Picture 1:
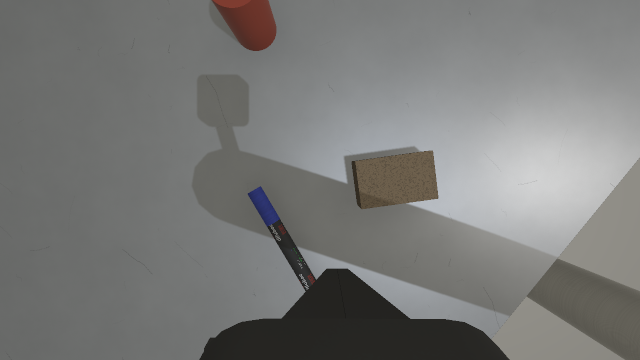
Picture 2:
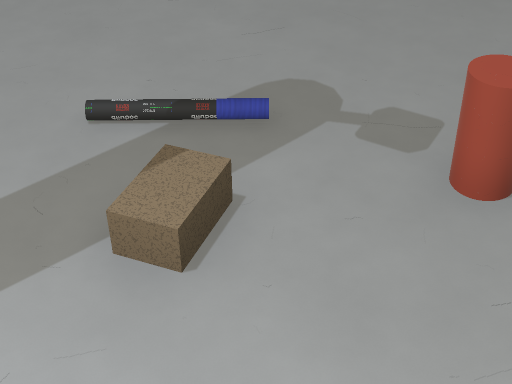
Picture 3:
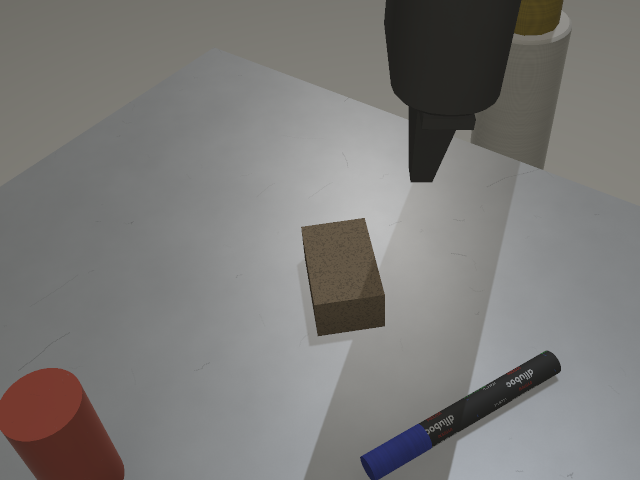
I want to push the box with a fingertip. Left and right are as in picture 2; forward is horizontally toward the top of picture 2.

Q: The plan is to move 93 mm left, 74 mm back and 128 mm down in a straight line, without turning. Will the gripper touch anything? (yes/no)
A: no
